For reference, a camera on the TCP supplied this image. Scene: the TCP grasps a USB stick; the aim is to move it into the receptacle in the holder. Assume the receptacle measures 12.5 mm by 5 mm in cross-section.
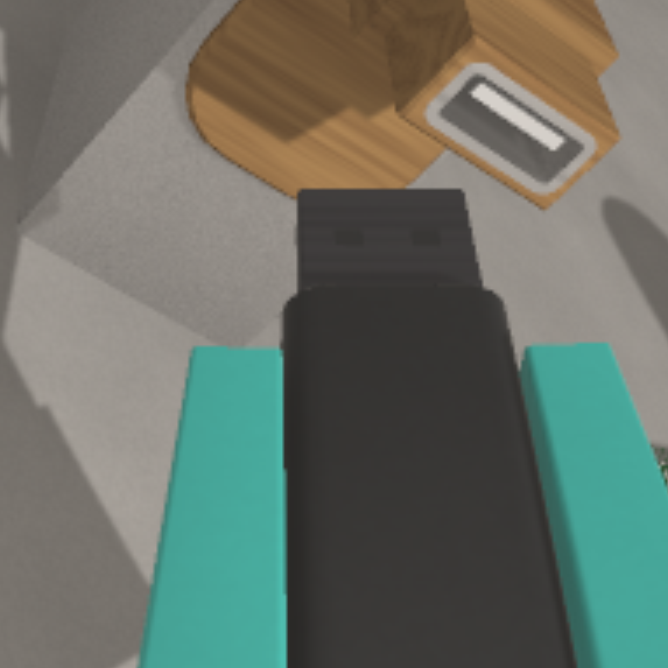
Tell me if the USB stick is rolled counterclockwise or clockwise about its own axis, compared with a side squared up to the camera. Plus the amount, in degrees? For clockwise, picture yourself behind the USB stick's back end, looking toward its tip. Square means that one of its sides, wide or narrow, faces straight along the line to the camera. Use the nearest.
Clockwise, 9°
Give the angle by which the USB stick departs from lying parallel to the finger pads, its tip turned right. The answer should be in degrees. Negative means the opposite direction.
0
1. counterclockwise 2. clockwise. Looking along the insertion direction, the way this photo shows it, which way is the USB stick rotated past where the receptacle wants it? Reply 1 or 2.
1
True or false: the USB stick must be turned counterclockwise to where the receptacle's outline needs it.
False
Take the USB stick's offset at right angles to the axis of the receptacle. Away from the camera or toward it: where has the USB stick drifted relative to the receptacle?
Toward it
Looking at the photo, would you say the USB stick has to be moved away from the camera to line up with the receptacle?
Yes
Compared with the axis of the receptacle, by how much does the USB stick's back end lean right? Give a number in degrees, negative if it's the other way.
0
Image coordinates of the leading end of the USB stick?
[379, 211]
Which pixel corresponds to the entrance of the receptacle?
[512, 130]
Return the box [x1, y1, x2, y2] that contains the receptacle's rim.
[435, 71, 586, 185]
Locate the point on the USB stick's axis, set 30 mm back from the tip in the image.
[414, 543]
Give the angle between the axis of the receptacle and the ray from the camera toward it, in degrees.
36°
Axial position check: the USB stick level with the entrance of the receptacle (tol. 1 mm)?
No
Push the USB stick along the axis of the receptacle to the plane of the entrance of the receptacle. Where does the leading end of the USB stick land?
[369, 123]
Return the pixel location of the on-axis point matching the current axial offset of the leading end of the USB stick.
[536, 217]
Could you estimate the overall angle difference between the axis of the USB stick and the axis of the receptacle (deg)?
0°
